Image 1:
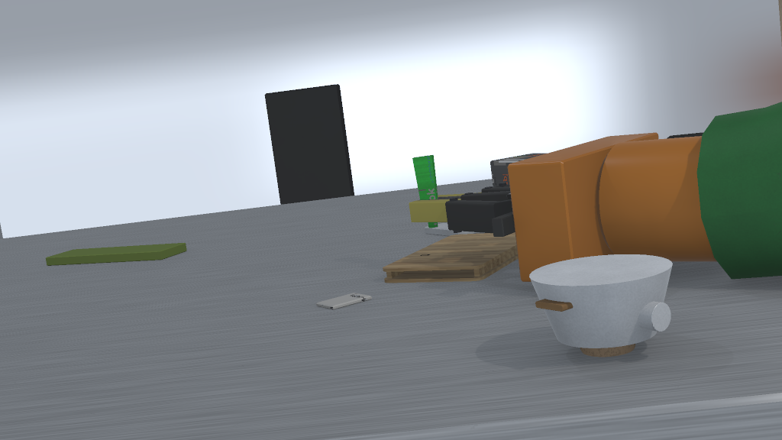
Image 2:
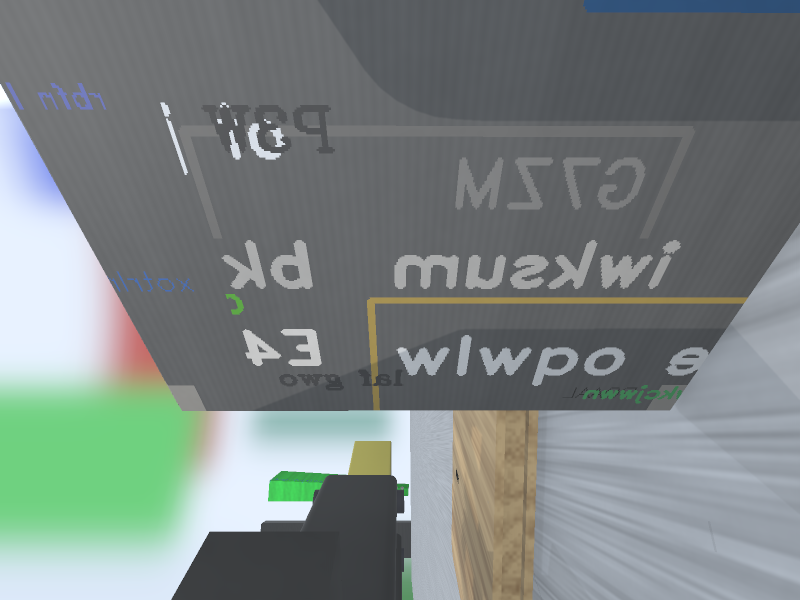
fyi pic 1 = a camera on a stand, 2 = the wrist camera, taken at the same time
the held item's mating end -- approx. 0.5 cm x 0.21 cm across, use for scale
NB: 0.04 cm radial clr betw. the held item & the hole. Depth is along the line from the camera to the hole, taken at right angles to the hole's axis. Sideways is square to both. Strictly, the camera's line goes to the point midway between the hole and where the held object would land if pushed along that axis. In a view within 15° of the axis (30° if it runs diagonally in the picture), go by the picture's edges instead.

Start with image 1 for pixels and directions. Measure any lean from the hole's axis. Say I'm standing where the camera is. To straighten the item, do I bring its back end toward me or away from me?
Toward
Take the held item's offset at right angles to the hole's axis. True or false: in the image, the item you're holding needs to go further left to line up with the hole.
True
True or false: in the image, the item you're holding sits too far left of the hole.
False
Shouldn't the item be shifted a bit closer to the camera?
No
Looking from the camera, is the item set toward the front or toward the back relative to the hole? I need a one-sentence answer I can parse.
It is set toward the front.
